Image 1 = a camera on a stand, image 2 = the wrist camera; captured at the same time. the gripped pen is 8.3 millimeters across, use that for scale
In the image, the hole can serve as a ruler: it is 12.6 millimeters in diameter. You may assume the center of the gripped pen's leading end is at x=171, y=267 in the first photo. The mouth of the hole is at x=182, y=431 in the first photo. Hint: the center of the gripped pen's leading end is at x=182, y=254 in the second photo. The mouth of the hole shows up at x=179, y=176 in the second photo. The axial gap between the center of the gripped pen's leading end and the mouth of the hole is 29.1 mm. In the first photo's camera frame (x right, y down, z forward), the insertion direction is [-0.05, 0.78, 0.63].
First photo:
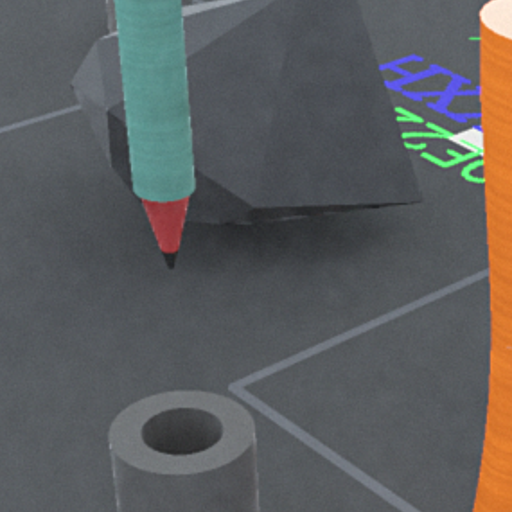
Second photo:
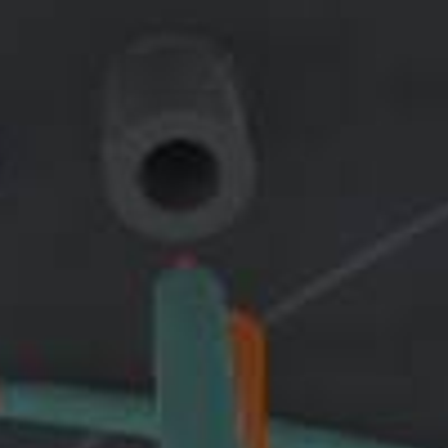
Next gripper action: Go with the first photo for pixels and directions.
It's lined up and straight, so push it straight in.
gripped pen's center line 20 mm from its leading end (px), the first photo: x=159, y=136
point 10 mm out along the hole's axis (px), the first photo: x=177, y=377
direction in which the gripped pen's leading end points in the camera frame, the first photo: [-0.05, 0.78, 0.63]
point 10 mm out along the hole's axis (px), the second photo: x=182, y=199
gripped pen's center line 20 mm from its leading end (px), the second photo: x=189, y=322
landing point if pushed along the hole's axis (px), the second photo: x=175, y=179
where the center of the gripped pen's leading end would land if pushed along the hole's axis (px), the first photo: x=185, y=433
